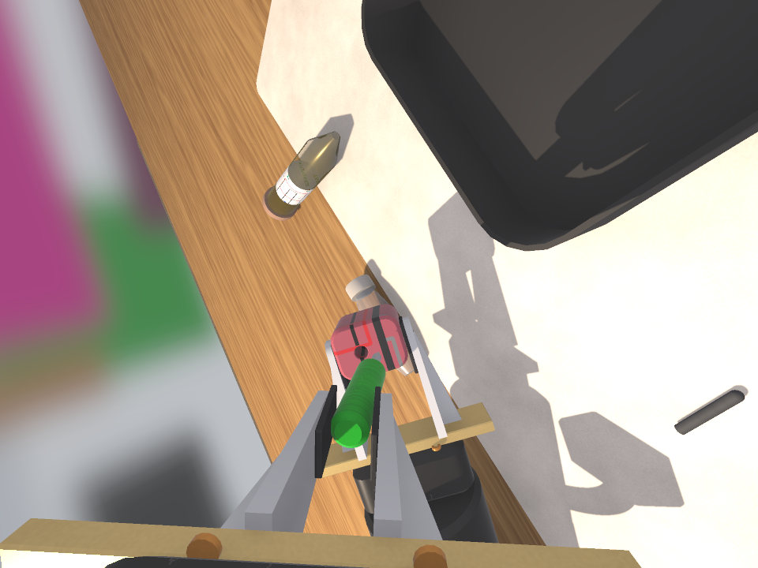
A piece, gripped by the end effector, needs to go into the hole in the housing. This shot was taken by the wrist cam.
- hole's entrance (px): (361, 352)
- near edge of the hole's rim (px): (362, 346)
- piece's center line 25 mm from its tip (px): (370, 373)
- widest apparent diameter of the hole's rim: 13 px
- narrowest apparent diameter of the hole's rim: 13 px
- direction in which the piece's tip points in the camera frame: [0.14, -0.15, 0.98]
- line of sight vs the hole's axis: 20°
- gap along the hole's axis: 5.8 mm
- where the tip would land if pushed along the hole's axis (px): (378, 348)
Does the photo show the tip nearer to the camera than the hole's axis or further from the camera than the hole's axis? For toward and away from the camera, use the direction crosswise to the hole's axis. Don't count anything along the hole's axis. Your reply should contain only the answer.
nearer
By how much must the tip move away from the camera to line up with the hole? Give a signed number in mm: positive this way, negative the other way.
3.1
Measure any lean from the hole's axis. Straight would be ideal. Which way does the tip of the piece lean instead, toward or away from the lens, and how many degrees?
Toward the lens, 2°
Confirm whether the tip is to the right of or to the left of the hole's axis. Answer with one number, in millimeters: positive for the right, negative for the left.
8.4
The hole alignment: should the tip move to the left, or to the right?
left
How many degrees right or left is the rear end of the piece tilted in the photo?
7° left.
